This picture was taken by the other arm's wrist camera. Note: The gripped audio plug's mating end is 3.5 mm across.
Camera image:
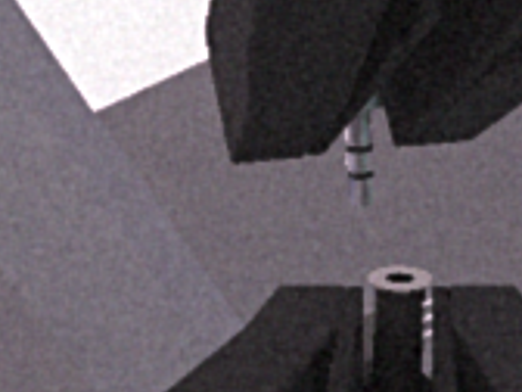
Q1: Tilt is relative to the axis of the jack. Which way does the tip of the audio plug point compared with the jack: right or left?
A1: Right

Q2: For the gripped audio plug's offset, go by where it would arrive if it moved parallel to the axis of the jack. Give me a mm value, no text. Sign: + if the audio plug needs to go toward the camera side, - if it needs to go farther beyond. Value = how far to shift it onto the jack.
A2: 4

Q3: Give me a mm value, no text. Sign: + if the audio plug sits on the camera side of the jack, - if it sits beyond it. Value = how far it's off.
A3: -4

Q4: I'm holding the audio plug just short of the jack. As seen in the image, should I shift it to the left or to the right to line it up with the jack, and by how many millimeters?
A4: To the right, 5 mm
